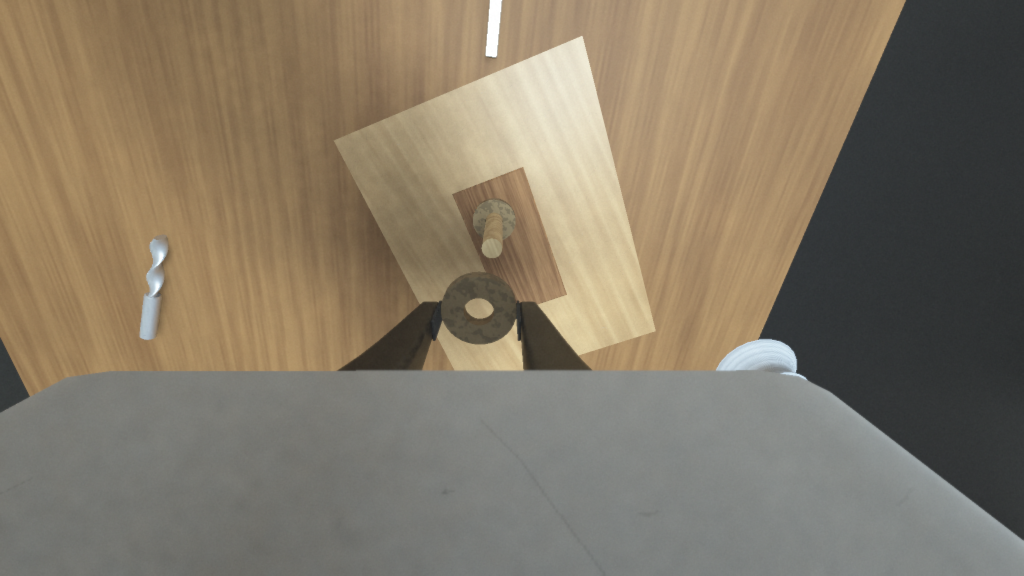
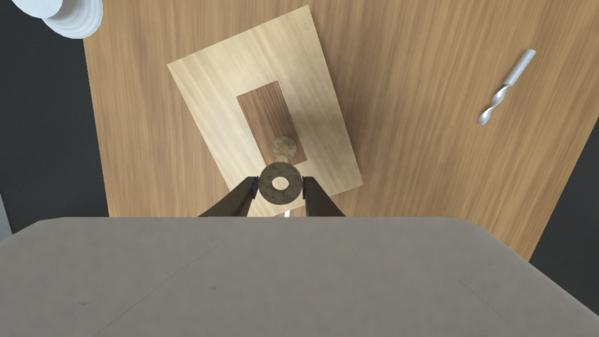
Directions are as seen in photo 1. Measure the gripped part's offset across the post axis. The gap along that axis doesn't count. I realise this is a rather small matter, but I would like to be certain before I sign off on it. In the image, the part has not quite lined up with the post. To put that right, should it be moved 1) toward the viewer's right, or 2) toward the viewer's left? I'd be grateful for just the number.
1
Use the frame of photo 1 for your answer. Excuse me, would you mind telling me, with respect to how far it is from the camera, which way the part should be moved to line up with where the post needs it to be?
Nearer the camera
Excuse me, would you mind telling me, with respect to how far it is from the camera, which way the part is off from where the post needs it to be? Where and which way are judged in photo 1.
Too far from the camera
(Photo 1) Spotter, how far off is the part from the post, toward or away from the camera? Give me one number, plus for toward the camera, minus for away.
-2.5 mm
